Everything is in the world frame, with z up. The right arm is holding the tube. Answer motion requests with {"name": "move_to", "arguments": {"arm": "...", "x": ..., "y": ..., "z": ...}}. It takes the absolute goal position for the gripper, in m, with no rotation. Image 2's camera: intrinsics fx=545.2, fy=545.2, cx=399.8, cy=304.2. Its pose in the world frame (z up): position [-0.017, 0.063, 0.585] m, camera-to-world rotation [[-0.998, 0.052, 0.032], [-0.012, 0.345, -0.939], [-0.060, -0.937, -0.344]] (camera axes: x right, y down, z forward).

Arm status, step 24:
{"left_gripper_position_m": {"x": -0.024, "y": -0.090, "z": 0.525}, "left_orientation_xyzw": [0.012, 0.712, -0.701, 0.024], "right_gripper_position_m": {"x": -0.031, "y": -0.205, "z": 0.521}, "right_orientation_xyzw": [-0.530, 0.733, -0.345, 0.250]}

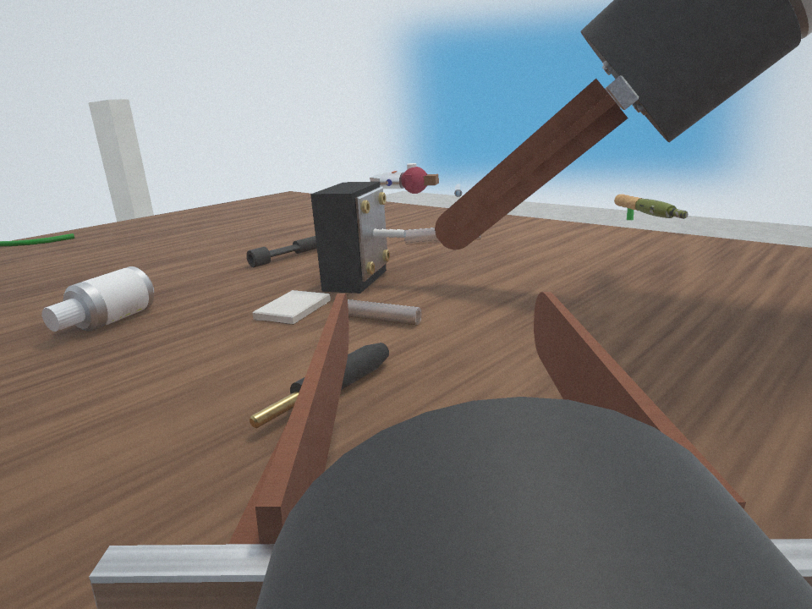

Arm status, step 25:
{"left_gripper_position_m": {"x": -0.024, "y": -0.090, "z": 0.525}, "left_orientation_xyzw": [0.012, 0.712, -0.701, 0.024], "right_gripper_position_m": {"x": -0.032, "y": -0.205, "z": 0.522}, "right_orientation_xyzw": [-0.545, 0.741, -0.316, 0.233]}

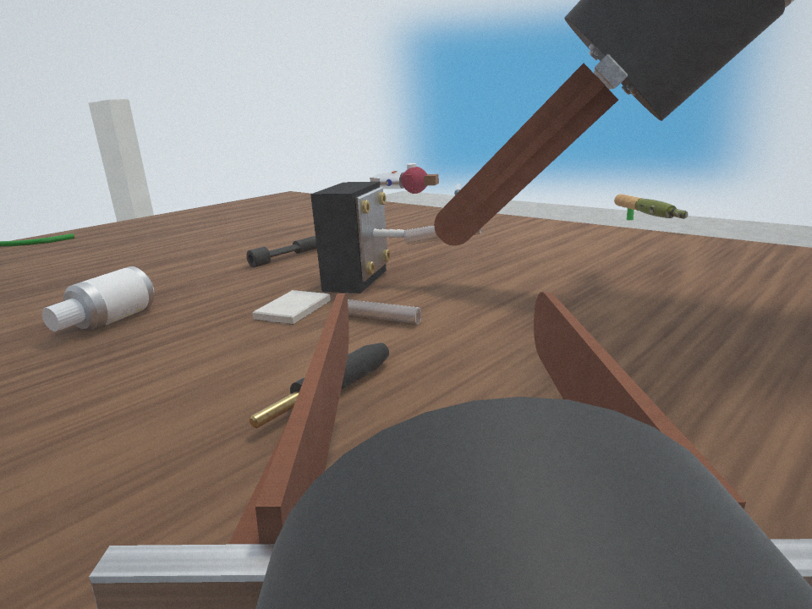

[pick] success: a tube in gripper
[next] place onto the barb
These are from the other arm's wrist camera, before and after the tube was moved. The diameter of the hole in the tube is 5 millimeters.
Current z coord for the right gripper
0.522 m
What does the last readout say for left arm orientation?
[0.012, 0.712, -0.701, 0.024]
